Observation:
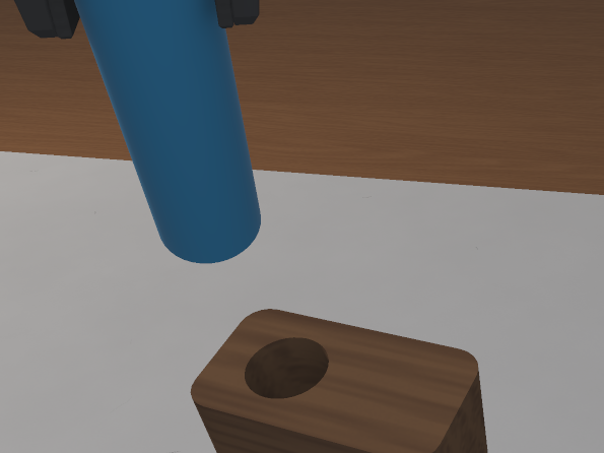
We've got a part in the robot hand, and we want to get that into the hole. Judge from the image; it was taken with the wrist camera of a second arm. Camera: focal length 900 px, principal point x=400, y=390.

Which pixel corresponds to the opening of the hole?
x=286, y=367

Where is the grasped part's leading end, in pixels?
x=209, y=221

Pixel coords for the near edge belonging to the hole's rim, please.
x=296, y=395

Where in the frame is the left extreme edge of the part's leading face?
x=159, y=234

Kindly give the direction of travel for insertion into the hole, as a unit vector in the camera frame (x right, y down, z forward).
[0.14, 0.68, 0.72]

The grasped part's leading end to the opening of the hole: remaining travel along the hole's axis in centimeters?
5.01 cm

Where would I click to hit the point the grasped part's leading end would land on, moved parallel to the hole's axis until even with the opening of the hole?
x=267, y=383

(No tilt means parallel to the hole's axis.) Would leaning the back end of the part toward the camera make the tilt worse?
Yes

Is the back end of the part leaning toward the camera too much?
Yes

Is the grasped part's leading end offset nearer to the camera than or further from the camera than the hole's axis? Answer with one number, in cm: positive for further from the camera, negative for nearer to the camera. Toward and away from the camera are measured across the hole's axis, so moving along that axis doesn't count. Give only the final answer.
-0.35

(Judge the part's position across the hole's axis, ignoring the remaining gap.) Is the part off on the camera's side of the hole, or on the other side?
the camera's side

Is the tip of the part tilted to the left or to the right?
The tip is tilted to the left.

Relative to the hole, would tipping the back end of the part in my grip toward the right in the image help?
No
